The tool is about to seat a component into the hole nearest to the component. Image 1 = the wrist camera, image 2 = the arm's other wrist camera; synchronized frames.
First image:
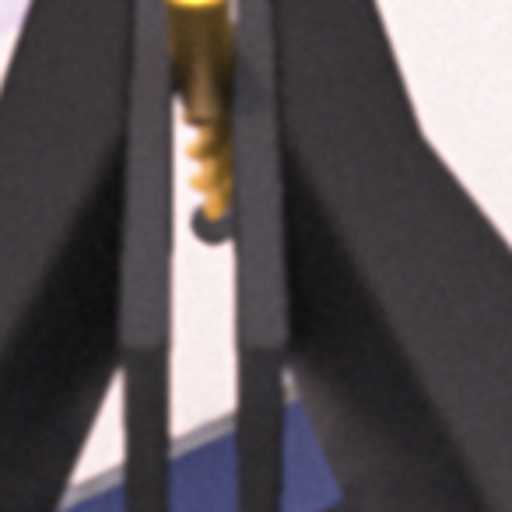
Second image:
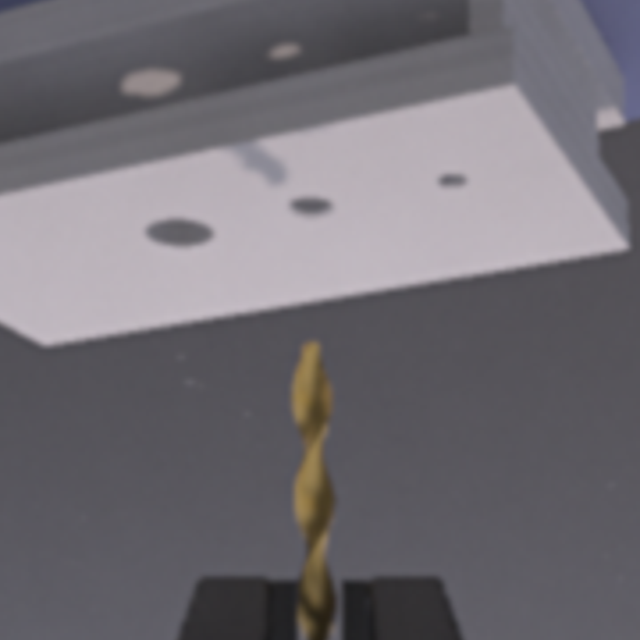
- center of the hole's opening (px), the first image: (213, 222)
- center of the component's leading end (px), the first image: (213, 195)
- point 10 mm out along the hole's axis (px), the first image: (214, 199)
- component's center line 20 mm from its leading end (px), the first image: (208, 131)
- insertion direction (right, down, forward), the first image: [0.00, 0.27, 0.96]
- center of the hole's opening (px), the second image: (310, 207)
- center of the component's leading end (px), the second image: (311, 348)
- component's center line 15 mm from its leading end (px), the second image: (315, 503)
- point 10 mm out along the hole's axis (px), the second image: (310, 306)
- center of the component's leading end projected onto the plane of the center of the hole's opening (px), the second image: (311, 205)
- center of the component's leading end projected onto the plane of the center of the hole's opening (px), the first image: (212, 228)
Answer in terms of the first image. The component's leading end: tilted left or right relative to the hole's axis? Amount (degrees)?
1° right
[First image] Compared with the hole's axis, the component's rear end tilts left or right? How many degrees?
1° left
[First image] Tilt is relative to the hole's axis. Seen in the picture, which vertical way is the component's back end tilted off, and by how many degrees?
Up, 2°
